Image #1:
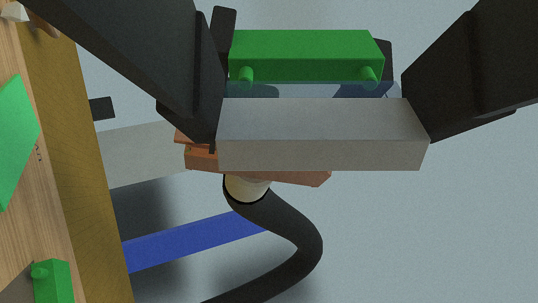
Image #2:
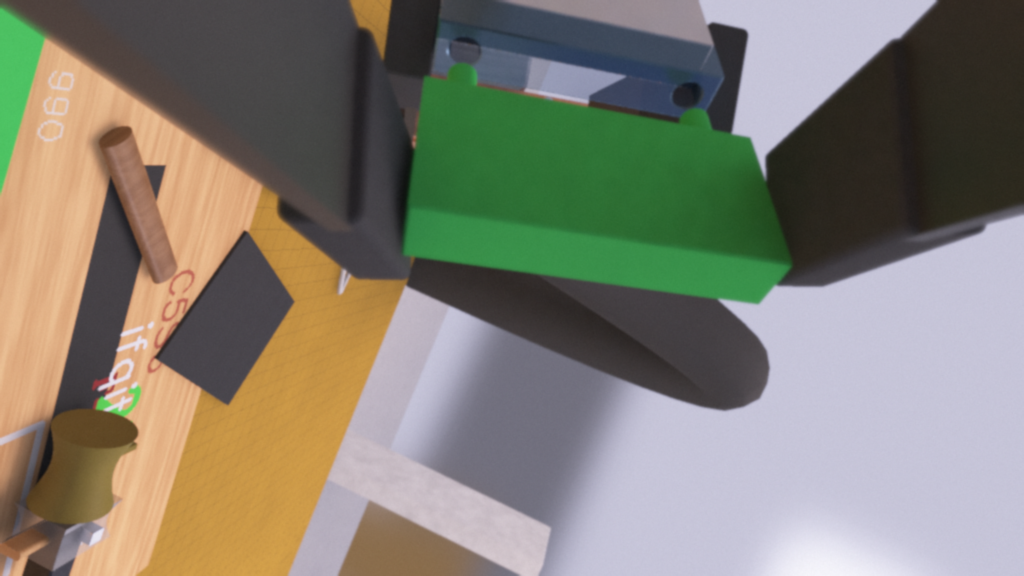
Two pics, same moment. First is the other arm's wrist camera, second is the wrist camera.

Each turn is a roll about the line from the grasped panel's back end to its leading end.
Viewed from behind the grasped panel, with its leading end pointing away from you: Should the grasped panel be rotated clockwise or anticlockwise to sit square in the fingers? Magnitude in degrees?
12° anticlockwise
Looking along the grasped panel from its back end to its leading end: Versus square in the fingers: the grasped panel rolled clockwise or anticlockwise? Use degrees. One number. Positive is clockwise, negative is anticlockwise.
12
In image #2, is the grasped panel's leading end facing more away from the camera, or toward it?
Away
